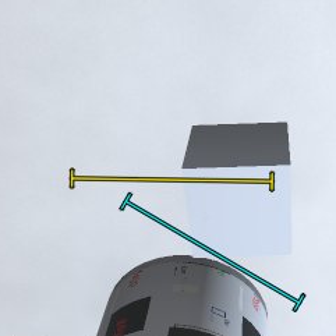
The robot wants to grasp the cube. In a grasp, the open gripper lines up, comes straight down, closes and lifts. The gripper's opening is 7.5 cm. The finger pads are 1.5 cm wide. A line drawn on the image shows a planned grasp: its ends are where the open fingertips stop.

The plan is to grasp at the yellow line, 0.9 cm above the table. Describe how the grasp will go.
A finger hits the cube on the way in.
